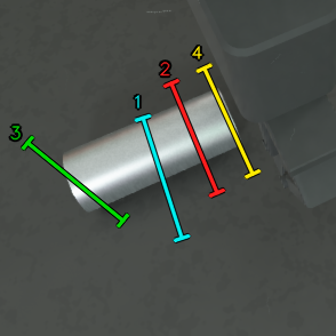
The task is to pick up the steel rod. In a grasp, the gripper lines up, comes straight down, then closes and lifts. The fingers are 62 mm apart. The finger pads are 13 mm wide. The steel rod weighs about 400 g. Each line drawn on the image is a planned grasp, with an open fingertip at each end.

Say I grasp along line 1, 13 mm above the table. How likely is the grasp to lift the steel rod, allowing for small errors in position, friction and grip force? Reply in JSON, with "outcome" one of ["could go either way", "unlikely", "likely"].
{"outcome": "likely"}
